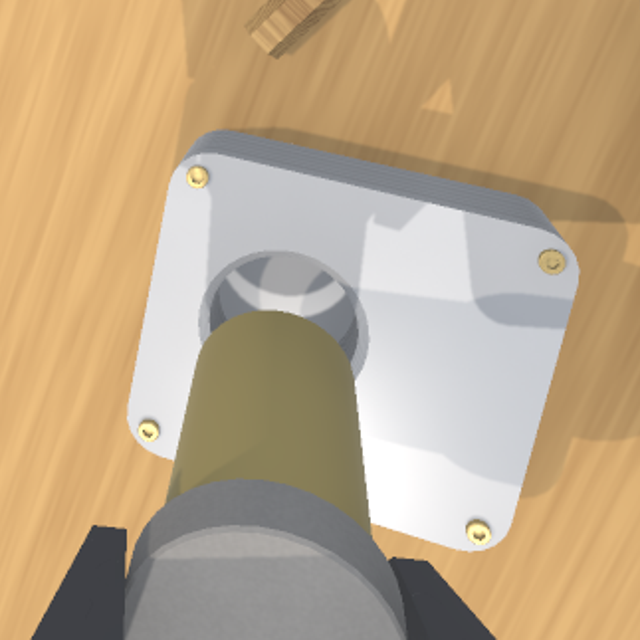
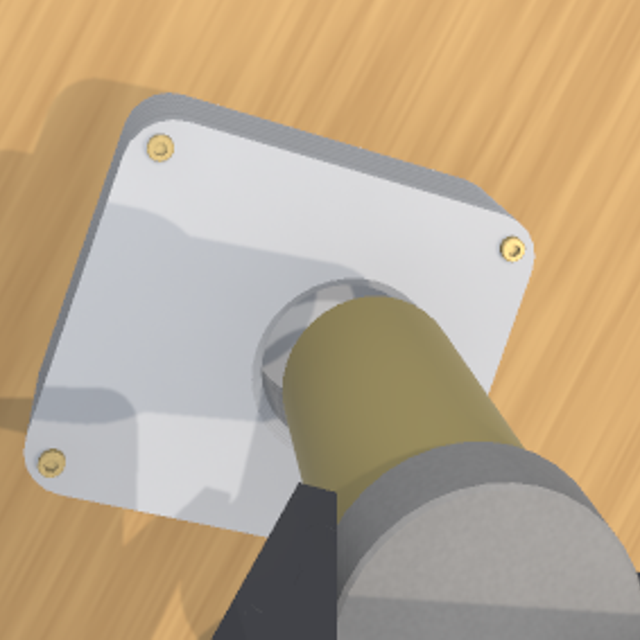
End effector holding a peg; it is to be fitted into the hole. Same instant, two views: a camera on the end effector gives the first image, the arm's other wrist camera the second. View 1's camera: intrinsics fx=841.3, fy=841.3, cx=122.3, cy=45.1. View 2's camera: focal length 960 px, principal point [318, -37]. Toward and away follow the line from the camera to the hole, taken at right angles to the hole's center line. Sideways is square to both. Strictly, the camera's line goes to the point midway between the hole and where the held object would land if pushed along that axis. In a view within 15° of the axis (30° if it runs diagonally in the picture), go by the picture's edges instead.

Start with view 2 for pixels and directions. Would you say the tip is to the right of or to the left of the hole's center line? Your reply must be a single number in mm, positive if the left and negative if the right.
-2.9
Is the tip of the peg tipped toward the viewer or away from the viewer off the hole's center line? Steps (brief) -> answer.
If it were straight, the peg would be seen about 32° from end-on
It's seen about 28° from end-on
Its rear end leans 32 - 28 = 4° toward the viewer, so its tip points away from the viewer
Answer: Away
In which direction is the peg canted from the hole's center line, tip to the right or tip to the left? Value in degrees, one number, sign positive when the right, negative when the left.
0
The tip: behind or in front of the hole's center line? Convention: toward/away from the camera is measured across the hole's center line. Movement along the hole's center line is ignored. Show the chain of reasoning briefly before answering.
View 2: tip at [370, 383], hole at [345, 369]
View 1: tip at [273, 383], hole at [281, 331]
Let g be the gap along the axis, d the offset away from view 2's camera, and s the offset to the right in view 2
s ≈ 2.9 mm
In view 2 it looks 3.7 mm out along the axis: 0.51 g + 0.86 d - 0.01 s = 3.7
In view 1 it looks 9.7 mm out along the axis: 0.44 g - 0.71 d + 0.55 s = 9.7
Solving: g = 13.0 mm, d = -3.4 mm
Answer: In front
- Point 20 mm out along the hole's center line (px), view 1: [275, 381]
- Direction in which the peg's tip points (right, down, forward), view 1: [0.20, -0.17, 0.96]
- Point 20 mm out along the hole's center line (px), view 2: [372, 432]
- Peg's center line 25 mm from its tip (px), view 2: [408, 466]
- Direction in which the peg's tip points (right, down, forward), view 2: [-0.16, -0.04, 0.99]
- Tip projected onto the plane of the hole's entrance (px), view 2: [353, 346]
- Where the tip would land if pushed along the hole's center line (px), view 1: [277, 351]
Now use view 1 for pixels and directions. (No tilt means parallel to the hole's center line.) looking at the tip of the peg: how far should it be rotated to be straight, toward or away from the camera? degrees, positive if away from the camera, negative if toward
+2°
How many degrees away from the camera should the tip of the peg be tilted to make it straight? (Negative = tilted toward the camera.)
2°
